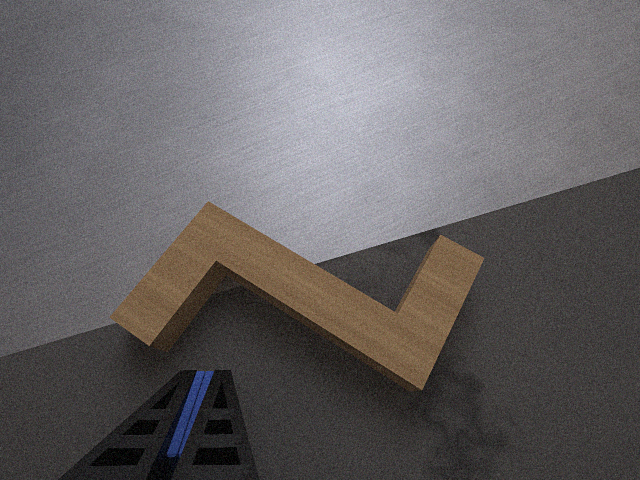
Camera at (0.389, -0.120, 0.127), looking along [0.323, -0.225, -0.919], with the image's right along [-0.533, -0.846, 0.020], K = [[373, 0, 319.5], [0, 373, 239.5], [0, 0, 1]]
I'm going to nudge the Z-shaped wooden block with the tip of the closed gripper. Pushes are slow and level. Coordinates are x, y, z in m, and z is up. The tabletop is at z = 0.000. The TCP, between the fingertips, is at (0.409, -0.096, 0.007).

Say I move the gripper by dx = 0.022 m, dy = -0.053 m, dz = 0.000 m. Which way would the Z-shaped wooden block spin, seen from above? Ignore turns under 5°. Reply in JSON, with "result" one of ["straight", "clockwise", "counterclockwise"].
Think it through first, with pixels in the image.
The push goes from (207, 382) to (317, 240).
In the image, it goes mostly up.
The center of mass is at (305, 292).
The push's line passes left of the center of mass.
Pushing up, left of the center of mass, turns it clockwise.
Answer: {"result": "clockwise"}
